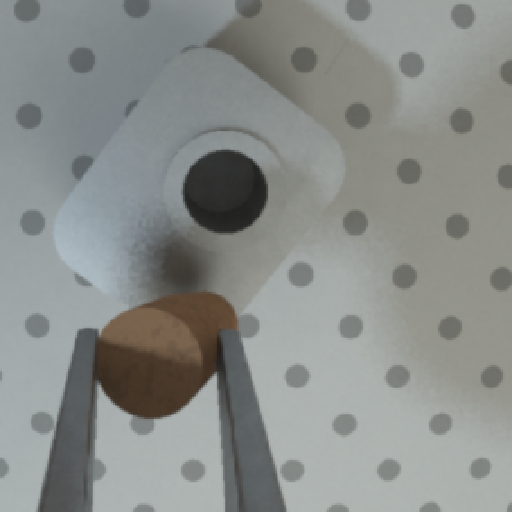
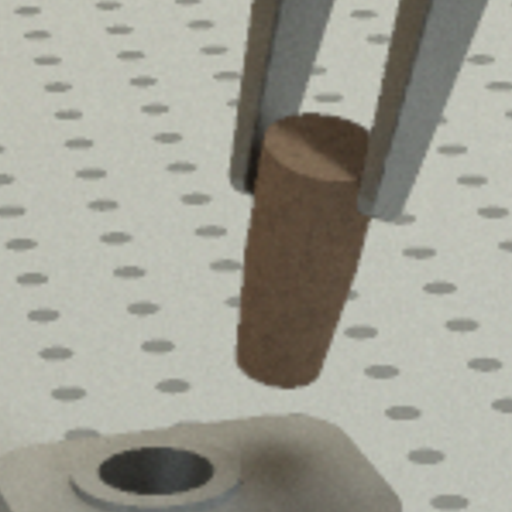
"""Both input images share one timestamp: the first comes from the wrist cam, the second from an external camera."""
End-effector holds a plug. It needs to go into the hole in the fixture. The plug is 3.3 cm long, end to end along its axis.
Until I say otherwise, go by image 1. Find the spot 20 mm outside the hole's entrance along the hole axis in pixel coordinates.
[230, 204]
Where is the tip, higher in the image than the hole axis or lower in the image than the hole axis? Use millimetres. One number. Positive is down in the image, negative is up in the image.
22.0
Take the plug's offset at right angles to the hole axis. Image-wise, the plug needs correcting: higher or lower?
Higher
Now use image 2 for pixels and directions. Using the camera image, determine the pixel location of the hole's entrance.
[156, 470]
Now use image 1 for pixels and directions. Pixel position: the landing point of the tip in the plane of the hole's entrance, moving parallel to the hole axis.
[205, 312]
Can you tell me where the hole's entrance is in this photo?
[225, 191]
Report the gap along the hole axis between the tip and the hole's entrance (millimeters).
8.2
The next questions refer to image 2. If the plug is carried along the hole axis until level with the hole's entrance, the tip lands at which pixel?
[277, 420]
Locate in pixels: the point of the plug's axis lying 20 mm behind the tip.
[306, 234]
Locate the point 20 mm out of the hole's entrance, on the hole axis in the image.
[155, 325]
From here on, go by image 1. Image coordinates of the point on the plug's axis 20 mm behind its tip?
[173, 345]
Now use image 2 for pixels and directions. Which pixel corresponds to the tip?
[278, 362]
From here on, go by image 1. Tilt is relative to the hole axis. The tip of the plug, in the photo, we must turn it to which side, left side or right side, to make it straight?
left
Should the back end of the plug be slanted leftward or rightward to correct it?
It should be slanted rightward.
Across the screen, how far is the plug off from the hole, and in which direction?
3.3 mm to the left
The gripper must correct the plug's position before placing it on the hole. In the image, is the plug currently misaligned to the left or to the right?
To the left
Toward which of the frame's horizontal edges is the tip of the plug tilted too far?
Toward the bottom edge
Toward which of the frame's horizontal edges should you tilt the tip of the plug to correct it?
Toward the top edge
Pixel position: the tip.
[205, 323]
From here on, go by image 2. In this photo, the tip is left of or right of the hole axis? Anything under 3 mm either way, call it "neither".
right
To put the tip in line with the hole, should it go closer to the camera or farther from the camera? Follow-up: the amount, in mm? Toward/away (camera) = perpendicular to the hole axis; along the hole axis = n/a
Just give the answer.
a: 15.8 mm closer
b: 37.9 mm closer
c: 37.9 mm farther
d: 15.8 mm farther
a
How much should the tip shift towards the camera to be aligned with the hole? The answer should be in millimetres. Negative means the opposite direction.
15.8
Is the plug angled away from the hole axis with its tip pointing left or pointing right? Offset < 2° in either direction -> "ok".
left
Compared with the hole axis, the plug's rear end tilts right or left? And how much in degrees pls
9° right
